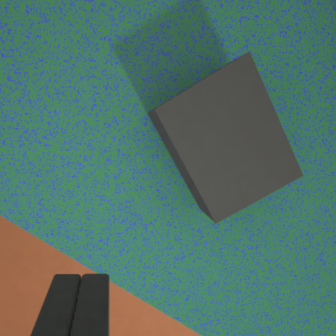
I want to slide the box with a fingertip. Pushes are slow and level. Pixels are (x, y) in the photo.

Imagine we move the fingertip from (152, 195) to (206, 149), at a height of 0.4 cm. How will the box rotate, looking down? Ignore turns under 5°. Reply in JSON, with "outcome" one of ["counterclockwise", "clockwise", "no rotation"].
{"outcome": "no rotation"}
